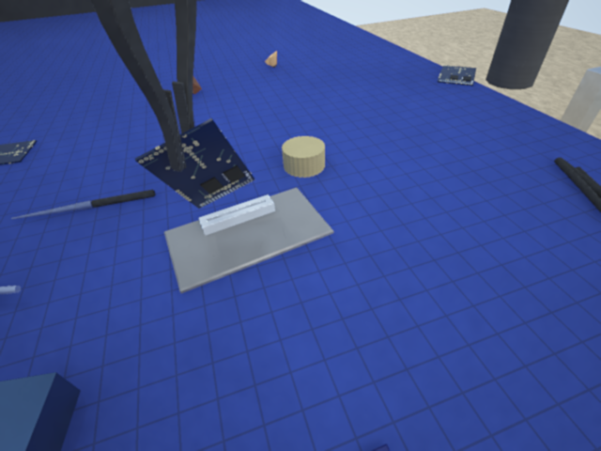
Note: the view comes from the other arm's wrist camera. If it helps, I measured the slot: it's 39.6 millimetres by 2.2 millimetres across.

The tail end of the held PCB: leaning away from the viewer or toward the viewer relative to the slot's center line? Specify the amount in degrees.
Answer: Toward, 25 degrees
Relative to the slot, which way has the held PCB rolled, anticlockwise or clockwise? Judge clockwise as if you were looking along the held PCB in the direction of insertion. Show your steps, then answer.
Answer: Across its tip, its midline runs from [198, 207] to [254, 178]
Matched to the slot, that would run from [199, 210] to [253, 176]
So it's rolled about 5° clockwise
So: Clockwise
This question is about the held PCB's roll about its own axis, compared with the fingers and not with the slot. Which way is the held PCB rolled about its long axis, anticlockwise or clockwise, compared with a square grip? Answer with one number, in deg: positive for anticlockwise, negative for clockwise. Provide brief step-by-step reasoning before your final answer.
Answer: Across its tip, its midline runs from [198, 207] to [254, 178]
Square in the fingers, that would run from [197, 193] to [256, 193]
So it's rolled about 30° anticlockwise
So: 30
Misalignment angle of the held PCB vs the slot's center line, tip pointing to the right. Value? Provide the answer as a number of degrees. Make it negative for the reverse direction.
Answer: 16
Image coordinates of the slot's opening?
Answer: [236, 210]
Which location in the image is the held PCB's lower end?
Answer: [226, 193]
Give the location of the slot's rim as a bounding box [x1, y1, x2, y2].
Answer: [206, 199, 265, 221]
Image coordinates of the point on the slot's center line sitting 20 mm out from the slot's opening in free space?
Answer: [231, 184]
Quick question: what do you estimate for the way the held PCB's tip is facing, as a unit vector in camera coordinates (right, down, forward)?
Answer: [0.19, 0.31, 0.93]
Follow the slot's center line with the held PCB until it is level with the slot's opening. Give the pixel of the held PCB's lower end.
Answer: [231, 211]
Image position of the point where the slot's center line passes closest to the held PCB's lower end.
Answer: [232, 191]
